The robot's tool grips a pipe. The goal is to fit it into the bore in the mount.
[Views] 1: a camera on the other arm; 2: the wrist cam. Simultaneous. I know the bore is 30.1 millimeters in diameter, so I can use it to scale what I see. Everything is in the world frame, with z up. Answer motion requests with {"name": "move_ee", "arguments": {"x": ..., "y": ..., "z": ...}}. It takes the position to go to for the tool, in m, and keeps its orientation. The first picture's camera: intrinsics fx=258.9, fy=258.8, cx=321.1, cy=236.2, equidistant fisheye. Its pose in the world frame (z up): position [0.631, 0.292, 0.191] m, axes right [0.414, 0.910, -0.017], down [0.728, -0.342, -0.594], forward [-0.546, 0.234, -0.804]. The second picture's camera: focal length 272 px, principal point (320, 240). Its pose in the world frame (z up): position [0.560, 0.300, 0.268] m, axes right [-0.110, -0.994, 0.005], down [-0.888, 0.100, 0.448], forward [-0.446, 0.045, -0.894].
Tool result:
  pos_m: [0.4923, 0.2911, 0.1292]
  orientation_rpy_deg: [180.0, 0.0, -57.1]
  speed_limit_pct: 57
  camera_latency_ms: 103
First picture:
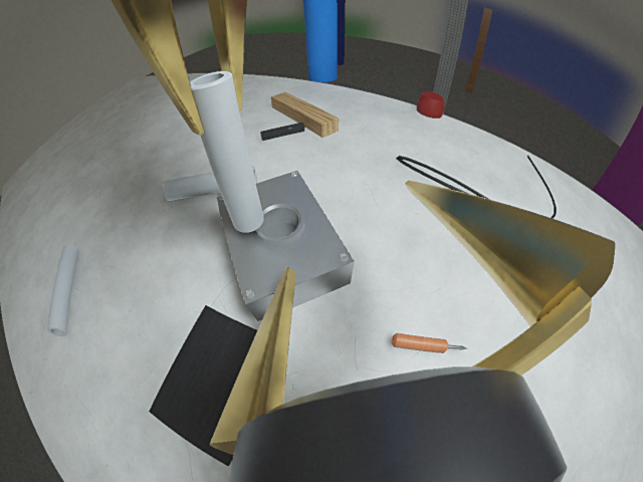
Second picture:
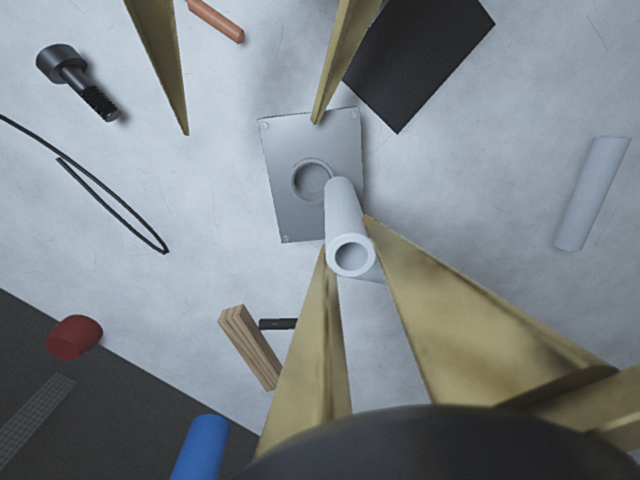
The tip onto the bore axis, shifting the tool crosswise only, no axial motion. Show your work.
Now at [0.4923, 0.2911, 0.1292]
Move by [0.0087, 0.0220, 0.0000]
x: 0.4923 + 0.0087 = 0.5010
y: 0.2911 + 0.0220 = 0.3131
z: 0.1292 + 0.0000 = 0.1292
Answer: {"name": "move_ee", "arguments": {"x": 0.5010, "y": 0.3131, "z": 0.1292}}
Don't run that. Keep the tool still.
{"name": "move_ee", "arguments": {"x": 0.4923, "y": 0.2911, "z": 0.1292}}
